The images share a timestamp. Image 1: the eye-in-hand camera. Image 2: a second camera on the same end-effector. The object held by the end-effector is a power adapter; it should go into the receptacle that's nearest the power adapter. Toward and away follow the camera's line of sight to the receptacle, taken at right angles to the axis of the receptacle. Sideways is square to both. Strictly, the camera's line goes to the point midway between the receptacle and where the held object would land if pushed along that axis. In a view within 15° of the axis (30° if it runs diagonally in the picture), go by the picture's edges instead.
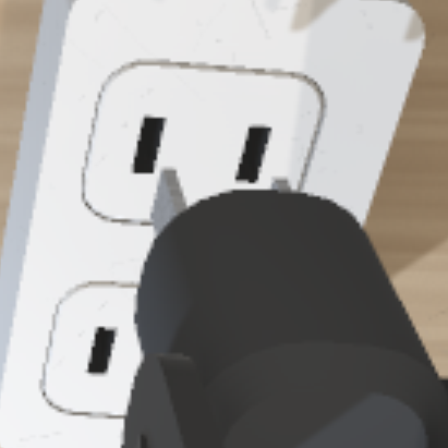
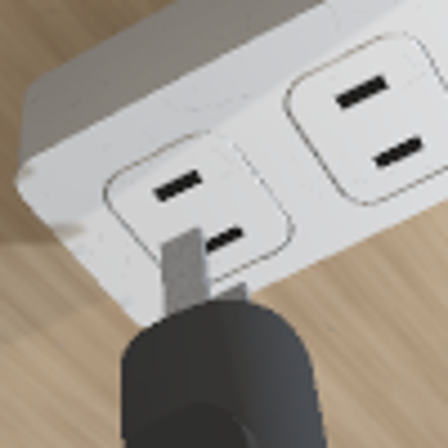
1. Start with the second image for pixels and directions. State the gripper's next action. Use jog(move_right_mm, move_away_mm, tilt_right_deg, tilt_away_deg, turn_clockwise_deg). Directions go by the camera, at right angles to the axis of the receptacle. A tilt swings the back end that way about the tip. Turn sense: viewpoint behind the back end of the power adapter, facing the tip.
jog(0.0, 0.0, 0, 0, 0)
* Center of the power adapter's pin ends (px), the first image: x=217, y=196
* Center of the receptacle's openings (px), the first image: x=200, y=149
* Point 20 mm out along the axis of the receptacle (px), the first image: x=231, y=234
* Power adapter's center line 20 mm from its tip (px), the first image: x=251, y=290
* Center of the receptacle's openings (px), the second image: x=199, y=213
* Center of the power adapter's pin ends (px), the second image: x=205, y=265
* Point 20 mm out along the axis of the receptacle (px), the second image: x=209, y=307
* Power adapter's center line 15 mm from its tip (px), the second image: x=213, y=340
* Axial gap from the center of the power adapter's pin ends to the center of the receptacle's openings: 11.4 mm
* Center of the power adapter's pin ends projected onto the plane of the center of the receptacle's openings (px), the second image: x=199, y=213
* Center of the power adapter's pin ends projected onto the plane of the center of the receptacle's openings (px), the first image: x=200, y=149
